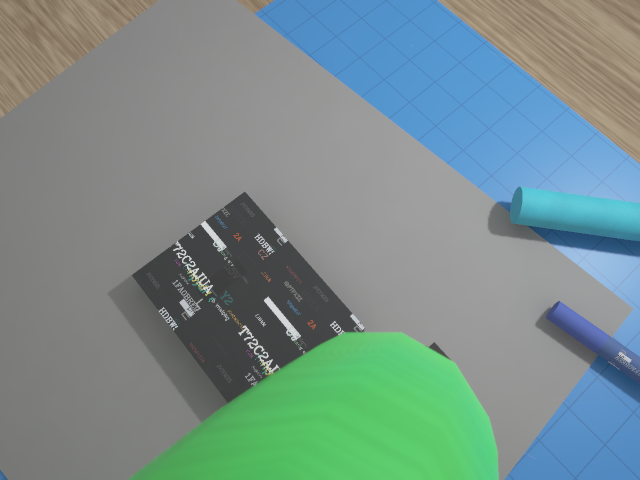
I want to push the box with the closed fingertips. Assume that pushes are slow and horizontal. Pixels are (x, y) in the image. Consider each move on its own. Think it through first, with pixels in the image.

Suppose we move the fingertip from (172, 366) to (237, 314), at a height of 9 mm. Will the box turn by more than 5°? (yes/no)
Center of mass: (248, 304)
The line of the push goes through the center of mass.
That leaves almost no lever to turn it.
Answer: no

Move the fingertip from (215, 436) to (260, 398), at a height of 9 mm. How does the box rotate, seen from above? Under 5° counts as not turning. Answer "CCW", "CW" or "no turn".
Center of mass: (248, 304)
Looking along the push, its line passes 59 mm right of the center of mass.
Pushing on the right turns it counterclockwise.
Answer: CCW

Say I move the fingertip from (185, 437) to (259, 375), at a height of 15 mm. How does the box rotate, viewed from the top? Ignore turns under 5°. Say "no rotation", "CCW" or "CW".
Center of mass: (248, 304)
Looking along the push, its line passes 47 mm right of the center of mass.
Pushing on the right turns it counterclockwise.
Answer: CCW
